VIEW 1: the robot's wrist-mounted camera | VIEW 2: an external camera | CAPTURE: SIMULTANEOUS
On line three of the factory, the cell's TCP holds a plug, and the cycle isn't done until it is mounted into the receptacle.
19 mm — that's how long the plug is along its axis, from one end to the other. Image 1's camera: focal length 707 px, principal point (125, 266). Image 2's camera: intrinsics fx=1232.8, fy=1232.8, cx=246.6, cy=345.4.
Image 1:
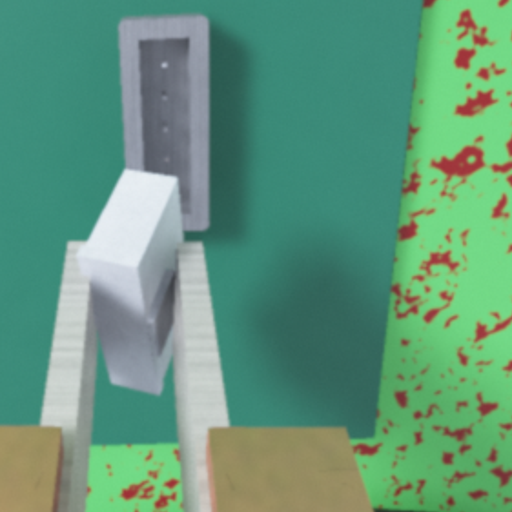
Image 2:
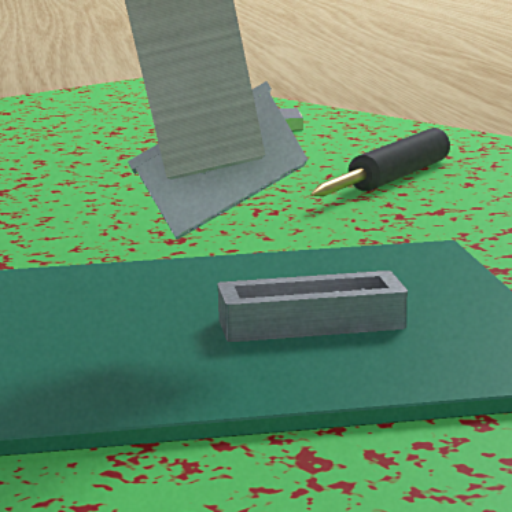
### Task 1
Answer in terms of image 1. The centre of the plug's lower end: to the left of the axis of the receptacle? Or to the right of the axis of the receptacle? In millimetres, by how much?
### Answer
2.9 mm left
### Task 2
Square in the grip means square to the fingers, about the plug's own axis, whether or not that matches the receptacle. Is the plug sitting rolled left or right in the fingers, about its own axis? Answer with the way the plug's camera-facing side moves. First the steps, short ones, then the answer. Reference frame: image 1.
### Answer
Across its leading end, its midline runs from (137, 239) to (184, 248)
Square in the fingers, that would run from (137, 237) to (184, 250)
So it's rolled about 7° left
Answer: Left
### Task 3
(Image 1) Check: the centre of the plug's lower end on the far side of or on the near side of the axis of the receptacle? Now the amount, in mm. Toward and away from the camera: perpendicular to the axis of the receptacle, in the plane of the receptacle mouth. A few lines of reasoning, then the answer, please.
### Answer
Image 1: leading end at (161, 243), receptacle at (166, 131)
Image 2: leading end at (241, 200), receptacle at (311, 286)
Let g be the gap along the axis, d the offset away from image 1's camera, and s the offset to the right in image 1
s ≈ -2.9 mm
In image 1 it looks 18.6 mm out along the axis: 0.22 g + 0.97 d + 0.05 s = 18.6
In image 2 it looks 18.9 mm out along the axis: 0.95 g - 0.08 d - 0.3 s = 18.9
Solving: g = 20.2 mm, d = 14.7 mm
Answer: 14.7 mm to the far side
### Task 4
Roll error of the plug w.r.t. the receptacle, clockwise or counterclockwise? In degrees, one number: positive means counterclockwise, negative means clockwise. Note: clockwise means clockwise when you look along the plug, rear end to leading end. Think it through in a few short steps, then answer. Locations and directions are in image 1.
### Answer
Across its leading end, its midline runs from (137, 239) to (184, 248)
Matched to the receptacle, that would run from (137, 239) to (184, 247)
So it's rolled about 1° clockwise
Answer: -1
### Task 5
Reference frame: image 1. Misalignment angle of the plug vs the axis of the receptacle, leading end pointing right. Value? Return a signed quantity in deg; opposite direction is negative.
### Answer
22
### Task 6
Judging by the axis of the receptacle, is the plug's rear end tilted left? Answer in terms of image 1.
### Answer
Yes
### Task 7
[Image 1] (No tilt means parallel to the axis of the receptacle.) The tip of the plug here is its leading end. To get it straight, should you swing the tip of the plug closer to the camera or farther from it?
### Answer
farther
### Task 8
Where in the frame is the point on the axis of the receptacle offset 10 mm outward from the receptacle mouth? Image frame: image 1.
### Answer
(168, 143)
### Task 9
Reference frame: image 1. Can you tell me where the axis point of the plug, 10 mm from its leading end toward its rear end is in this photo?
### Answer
(141, 287)
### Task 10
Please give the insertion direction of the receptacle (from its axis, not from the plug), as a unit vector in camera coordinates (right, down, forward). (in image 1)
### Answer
[0.02, -0.40, 0.92]
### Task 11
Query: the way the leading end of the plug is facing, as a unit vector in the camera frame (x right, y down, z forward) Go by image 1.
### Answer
[0.34, -0.74, 0.57]
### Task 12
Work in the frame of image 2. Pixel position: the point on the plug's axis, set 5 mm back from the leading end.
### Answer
(230, 181)
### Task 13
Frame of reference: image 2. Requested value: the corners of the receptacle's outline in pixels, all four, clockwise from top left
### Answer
(234, 285), (379, 275), (389, 288), (239, 298)
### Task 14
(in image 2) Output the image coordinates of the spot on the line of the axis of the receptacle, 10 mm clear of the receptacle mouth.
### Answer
(310, 243)
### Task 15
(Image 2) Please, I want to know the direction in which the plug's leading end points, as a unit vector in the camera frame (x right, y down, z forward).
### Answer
[0.50, 0.86, 0.03]
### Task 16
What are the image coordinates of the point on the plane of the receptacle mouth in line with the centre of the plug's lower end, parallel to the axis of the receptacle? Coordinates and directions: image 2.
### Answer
(244, 288)
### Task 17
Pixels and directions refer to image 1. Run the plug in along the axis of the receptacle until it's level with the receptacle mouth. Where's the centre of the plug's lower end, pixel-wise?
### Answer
(158, 206)
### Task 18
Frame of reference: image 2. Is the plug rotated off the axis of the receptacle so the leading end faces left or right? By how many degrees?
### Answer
29 deg right
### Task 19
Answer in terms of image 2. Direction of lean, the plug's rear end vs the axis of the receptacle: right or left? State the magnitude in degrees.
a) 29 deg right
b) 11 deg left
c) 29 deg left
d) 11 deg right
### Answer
c
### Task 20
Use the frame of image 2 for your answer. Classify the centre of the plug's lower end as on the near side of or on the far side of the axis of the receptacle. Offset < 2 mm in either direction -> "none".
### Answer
none
